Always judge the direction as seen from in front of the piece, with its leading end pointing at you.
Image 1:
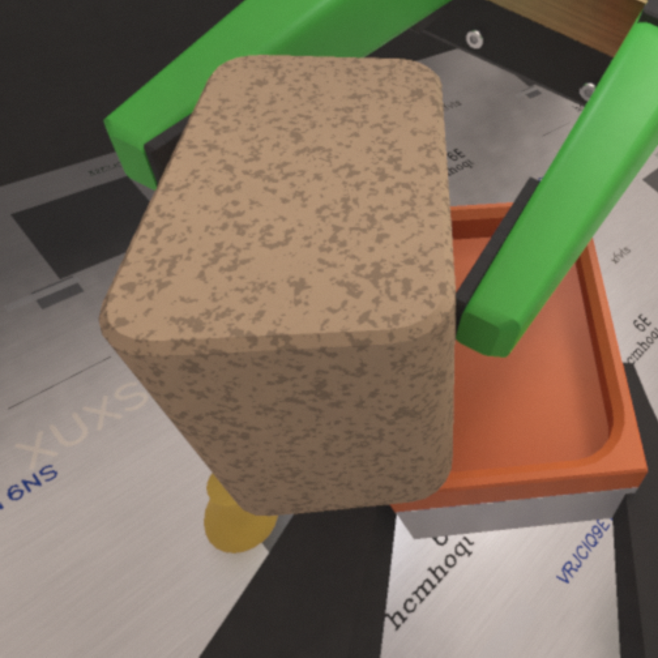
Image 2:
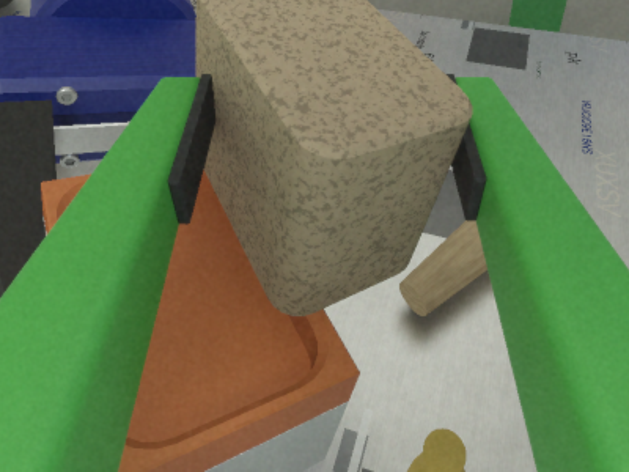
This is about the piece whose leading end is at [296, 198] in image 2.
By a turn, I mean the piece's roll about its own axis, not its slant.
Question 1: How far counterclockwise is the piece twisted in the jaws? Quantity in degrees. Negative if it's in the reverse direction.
-29
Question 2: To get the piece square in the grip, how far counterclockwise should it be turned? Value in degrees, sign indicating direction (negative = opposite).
29
